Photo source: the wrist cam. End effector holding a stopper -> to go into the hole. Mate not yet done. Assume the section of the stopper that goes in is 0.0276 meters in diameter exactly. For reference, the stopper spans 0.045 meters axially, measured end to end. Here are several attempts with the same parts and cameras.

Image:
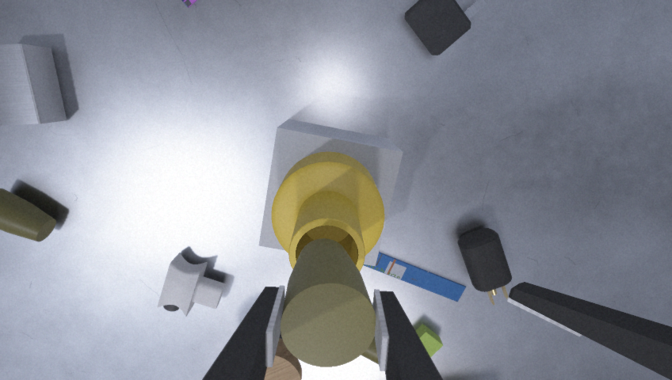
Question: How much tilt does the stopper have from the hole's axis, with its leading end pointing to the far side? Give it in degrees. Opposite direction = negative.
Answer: +0.2
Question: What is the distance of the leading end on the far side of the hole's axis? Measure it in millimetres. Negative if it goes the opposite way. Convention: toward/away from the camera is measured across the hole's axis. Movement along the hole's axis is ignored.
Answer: -2
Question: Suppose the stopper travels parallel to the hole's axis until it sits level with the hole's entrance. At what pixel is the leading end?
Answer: (323, 250)
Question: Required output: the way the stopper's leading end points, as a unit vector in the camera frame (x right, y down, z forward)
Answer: [-0.07, -0.26, 0.96]

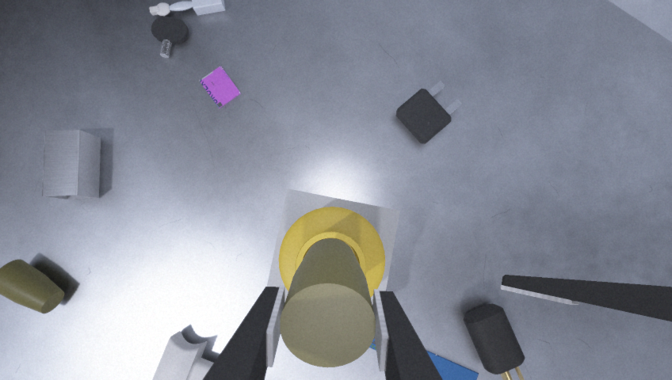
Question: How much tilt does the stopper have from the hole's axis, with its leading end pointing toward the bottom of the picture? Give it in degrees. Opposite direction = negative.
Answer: -21.4
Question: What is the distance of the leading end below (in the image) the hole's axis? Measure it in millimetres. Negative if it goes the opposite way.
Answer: -5
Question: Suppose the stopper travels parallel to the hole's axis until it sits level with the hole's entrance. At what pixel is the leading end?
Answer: (331, 257)
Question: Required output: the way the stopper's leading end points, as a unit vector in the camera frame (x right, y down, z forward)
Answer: [0.00, -0.26, 0.97]

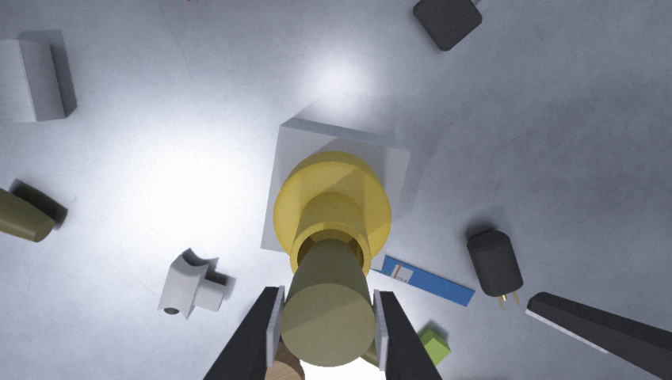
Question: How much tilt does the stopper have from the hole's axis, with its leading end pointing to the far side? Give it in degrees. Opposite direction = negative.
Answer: 0.0
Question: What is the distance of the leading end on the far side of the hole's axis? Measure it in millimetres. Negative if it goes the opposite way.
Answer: 0
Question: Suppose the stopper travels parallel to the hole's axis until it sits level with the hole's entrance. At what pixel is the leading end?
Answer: (330, 260)
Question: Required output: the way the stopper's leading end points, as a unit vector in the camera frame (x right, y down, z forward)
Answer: [0.00, -0.26, 0.97]

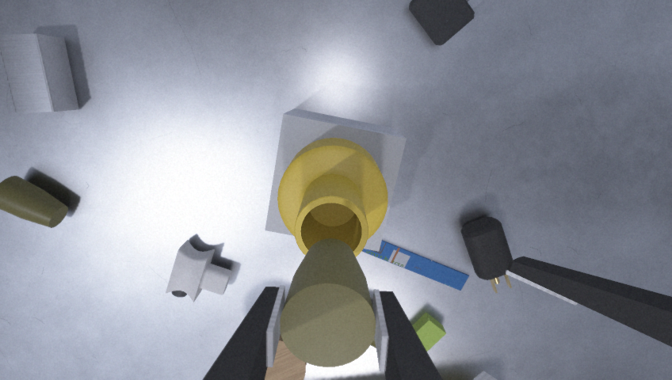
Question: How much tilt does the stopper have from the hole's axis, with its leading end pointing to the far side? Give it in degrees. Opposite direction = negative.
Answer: 0.0
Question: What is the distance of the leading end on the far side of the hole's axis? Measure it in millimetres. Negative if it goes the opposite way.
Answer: +6
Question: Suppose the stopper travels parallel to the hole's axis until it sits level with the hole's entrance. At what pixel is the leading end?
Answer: (331, 243)
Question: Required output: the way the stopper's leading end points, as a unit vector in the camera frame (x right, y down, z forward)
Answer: [0.00, -0.26, 0.97]
